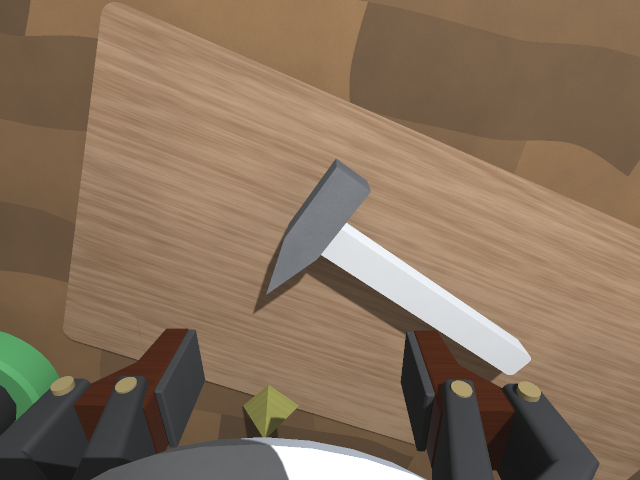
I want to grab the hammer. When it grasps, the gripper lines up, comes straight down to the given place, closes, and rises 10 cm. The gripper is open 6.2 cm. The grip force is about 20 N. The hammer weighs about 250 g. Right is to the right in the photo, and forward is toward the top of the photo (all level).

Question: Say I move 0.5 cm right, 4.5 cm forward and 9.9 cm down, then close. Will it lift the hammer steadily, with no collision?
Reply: No.
